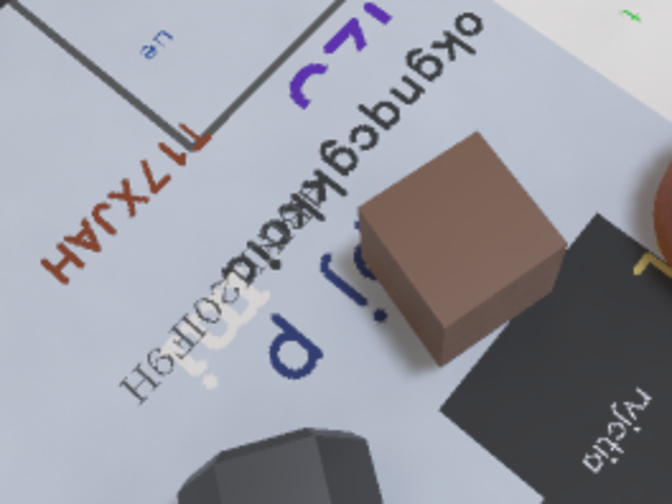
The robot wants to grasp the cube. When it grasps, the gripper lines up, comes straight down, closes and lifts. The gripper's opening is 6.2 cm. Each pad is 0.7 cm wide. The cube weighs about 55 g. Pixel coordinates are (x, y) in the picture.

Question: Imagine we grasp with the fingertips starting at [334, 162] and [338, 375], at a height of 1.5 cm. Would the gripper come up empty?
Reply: Yes
